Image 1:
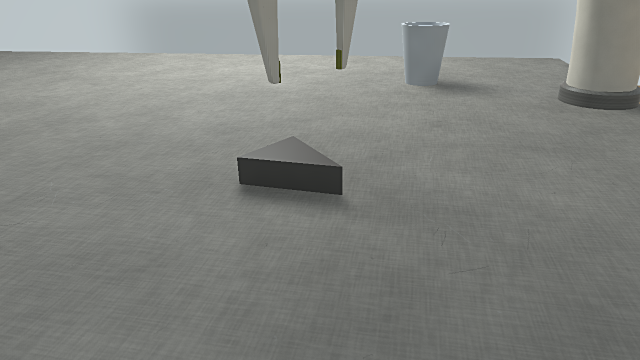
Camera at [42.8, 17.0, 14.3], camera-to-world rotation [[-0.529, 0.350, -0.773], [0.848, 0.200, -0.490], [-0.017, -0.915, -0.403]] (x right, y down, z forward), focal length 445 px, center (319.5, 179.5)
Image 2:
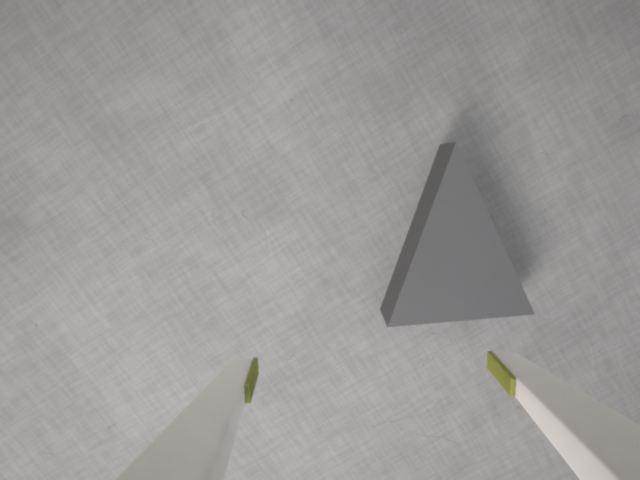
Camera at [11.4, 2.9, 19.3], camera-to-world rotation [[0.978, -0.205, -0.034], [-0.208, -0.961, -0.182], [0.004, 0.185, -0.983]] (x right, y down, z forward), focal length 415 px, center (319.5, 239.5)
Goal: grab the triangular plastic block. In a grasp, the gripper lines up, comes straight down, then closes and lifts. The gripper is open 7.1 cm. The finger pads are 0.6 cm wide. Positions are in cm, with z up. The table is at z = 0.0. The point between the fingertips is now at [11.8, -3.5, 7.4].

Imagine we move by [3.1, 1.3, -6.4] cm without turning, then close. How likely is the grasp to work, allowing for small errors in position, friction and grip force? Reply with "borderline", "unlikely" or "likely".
borderline

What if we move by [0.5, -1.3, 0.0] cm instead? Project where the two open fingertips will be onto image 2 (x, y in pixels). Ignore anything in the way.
[282, 399] and [506, 393]

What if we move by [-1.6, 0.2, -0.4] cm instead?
[208, 362] and [429, 356]

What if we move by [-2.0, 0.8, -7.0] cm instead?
[234, 287] and [383, 283]

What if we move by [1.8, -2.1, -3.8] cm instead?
[325, 358] and [499, 354]

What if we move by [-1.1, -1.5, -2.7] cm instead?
[250, 371] and [435, 366]

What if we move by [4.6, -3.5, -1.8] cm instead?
[409, 403] and [603, 398]

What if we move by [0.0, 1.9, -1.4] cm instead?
[250, 293] and [462, 288]
